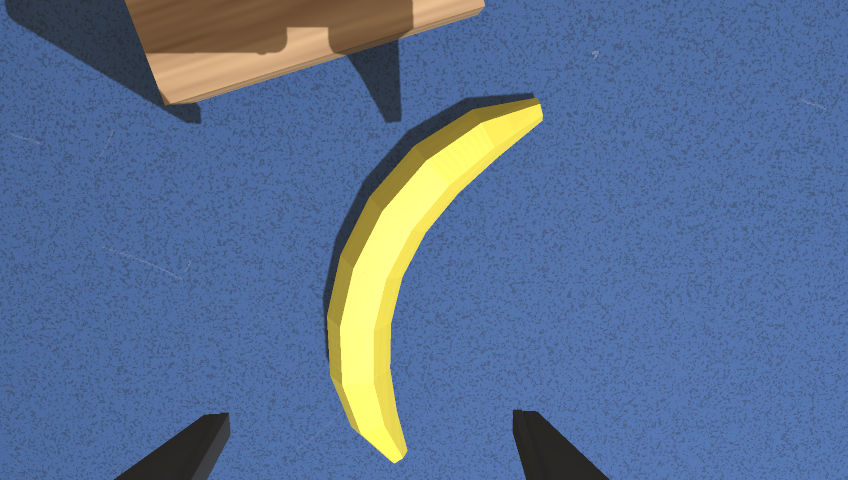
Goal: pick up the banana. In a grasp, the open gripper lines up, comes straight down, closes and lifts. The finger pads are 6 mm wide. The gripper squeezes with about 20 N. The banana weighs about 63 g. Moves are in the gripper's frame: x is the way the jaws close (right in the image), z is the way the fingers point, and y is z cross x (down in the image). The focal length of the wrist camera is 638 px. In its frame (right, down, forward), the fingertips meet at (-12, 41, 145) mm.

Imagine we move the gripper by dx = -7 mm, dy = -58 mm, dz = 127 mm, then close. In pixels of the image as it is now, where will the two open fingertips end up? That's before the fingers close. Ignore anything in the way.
(290, 128) and (450, 128)

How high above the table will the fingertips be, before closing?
7 mm

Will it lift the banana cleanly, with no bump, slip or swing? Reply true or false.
false

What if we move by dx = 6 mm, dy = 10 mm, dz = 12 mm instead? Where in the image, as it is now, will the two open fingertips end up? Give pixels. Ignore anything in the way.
(272, 435) and (529, 433)

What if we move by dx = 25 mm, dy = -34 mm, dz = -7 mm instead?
(330, 286) and (643, 284)

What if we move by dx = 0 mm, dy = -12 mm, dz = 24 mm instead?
(253, 331) and (499, 329)
